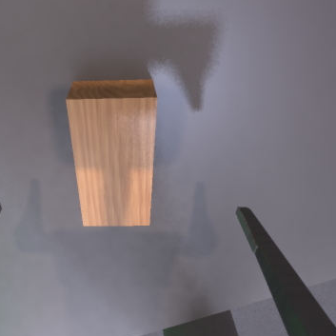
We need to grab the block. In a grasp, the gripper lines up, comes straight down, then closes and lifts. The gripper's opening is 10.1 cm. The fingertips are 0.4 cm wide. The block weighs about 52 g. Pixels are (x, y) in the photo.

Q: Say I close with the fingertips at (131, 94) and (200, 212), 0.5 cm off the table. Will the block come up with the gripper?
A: No.
